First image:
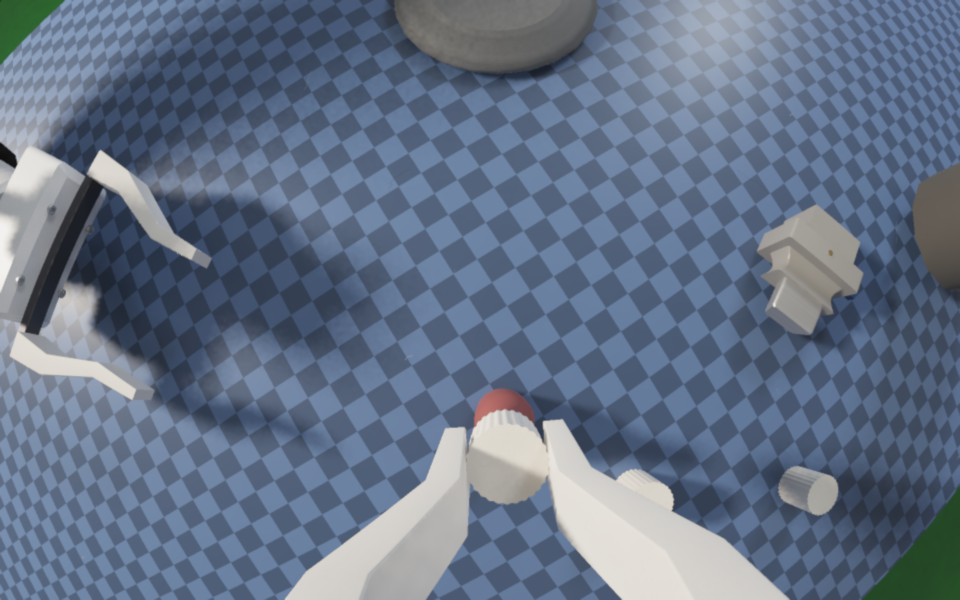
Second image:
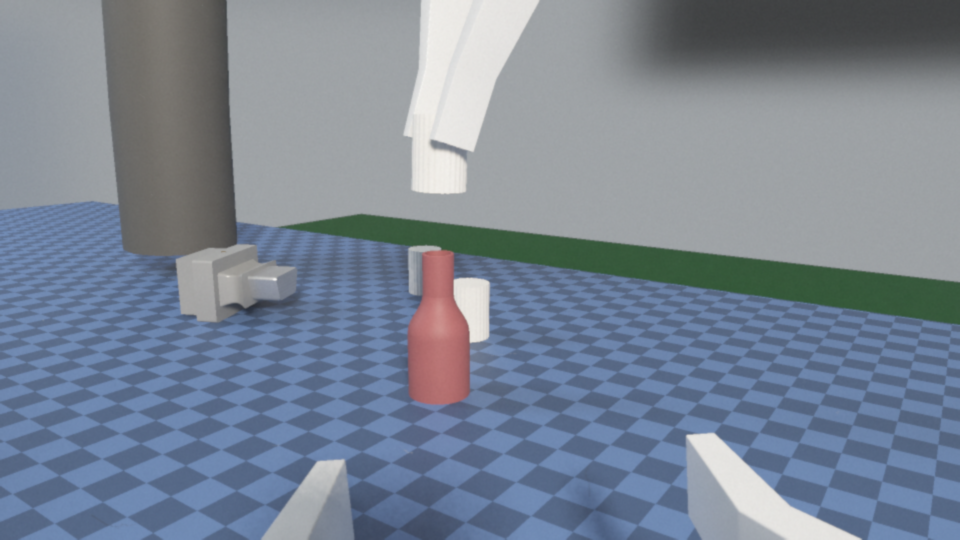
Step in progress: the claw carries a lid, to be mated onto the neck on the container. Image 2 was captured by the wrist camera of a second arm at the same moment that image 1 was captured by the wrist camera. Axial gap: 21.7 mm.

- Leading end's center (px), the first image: [505, 443]
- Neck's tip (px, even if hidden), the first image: [507, 432]
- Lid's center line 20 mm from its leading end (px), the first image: [506, 460]
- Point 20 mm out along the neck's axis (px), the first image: [510, 442]
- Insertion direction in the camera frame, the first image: [0.02, 0.13, 0.99]
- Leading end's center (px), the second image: [438, 190]
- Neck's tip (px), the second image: [437, 253]
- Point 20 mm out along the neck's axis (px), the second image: [437, 194]
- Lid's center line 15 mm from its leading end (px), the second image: [439, 144]
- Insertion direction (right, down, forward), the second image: [0.00, 0.98, 0.22]
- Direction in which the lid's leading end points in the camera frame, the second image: [-0.04, 0.98, 0.22]
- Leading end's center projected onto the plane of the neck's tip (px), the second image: [439, 253]
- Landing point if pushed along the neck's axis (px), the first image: [502, 432]
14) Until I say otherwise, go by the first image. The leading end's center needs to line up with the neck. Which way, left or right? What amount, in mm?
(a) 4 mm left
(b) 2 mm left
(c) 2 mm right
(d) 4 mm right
c
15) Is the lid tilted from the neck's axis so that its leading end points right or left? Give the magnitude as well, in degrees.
Right, 1°
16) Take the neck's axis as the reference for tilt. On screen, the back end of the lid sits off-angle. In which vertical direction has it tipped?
Down
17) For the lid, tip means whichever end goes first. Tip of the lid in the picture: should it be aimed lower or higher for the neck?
lower
